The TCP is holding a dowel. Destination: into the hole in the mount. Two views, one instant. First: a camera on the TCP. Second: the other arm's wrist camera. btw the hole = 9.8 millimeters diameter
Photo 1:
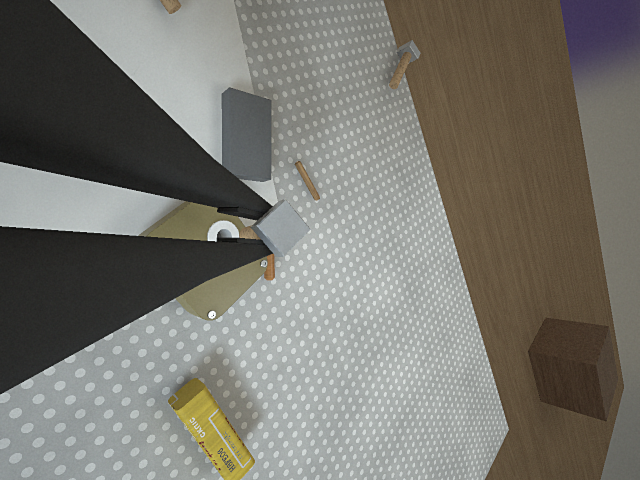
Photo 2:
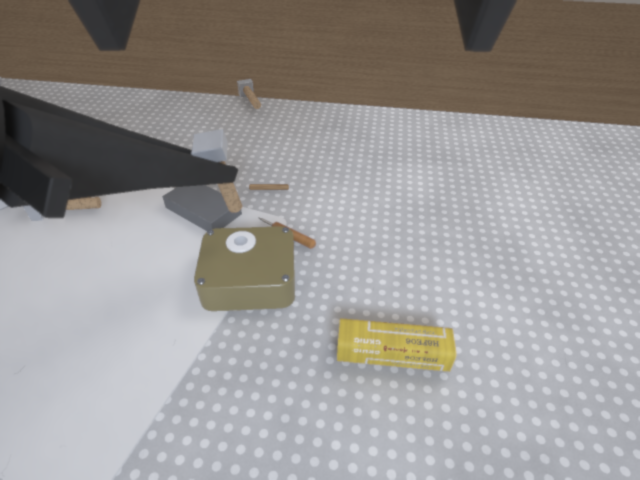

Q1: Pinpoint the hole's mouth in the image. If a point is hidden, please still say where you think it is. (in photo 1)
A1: [224, 236]
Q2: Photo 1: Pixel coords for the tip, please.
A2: [247, 235]
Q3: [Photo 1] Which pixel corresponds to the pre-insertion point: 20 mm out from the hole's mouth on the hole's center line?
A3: [238, 235]
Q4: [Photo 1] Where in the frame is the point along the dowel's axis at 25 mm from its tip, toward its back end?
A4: [262, 232]
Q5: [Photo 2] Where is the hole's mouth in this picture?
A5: [240, 240]
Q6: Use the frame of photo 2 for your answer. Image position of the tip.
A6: [235, 207]
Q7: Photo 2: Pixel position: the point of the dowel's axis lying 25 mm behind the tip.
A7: [223, 179]
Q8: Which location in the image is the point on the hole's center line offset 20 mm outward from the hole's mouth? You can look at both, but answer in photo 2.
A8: [237, 219]
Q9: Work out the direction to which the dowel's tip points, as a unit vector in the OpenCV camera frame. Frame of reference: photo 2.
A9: [0.13, 0.61, 0.78]
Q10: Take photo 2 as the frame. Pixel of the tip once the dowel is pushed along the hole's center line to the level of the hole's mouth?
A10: [241, 240]
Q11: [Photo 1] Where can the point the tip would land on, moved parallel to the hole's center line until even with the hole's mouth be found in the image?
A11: [224, 236]
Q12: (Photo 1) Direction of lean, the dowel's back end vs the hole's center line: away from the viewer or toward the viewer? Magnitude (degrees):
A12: 11° toward
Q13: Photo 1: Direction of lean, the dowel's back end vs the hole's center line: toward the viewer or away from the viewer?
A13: toward
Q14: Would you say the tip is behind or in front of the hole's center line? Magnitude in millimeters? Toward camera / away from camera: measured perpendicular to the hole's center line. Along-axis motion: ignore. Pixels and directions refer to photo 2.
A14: 0.0 mm
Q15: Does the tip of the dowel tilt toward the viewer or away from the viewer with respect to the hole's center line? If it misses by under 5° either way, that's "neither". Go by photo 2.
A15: away
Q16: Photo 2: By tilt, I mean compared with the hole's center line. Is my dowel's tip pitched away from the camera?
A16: Yes.
